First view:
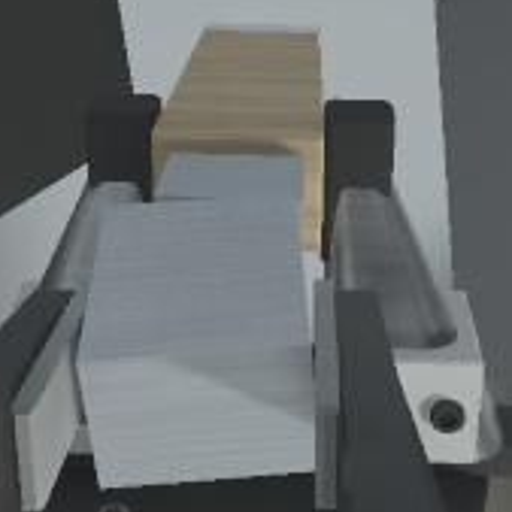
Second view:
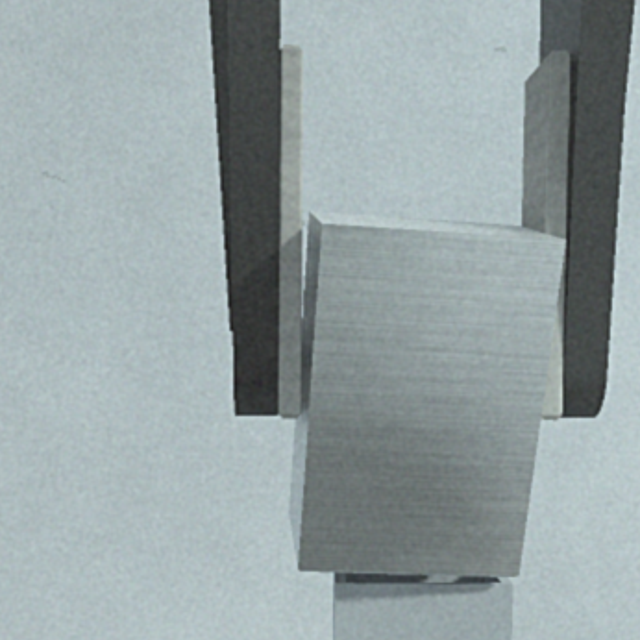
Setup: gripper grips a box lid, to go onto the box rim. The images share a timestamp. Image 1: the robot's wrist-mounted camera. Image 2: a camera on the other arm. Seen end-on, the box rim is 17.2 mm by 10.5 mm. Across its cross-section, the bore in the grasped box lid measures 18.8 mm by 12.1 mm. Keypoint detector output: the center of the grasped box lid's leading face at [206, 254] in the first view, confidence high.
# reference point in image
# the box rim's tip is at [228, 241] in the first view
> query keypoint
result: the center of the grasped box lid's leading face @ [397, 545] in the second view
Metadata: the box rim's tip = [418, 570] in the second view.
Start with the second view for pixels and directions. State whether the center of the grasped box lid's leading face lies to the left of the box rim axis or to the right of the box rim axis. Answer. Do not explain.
left

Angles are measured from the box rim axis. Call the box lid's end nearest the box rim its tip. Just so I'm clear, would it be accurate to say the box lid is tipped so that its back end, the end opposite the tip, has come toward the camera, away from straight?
Yes

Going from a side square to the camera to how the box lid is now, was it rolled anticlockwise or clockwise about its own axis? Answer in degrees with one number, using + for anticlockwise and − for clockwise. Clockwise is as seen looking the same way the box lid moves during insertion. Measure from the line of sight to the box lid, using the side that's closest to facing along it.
11.6

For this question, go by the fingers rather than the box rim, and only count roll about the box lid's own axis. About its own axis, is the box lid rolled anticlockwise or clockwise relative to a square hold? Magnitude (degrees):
anticlockwise, 3.2°

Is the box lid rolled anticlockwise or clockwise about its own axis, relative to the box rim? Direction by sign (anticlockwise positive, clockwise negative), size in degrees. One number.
5.2

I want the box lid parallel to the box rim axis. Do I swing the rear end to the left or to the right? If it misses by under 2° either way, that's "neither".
left

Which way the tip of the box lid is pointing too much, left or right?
It points too much to the left.
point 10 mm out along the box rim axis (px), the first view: [222, 270]
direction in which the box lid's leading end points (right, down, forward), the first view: [-0.06, -0.53, 0.85]
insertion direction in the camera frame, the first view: [0.00, -0.38, 0.92]
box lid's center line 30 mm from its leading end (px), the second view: [427, 244]
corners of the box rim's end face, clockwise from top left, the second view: [333, 556], [493, 557], [513, 584], [335, 583]
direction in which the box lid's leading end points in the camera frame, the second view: [-0.07, 0.96, 0.27]
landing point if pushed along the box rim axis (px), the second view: [396, 571]
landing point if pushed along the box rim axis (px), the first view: [208, 246]

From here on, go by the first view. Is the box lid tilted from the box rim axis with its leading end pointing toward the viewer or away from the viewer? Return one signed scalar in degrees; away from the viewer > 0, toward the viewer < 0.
-8.6

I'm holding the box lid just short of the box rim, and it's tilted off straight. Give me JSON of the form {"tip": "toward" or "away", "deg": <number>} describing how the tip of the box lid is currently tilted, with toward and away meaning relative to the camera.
{"tip": "toward", "deg": 8.6}
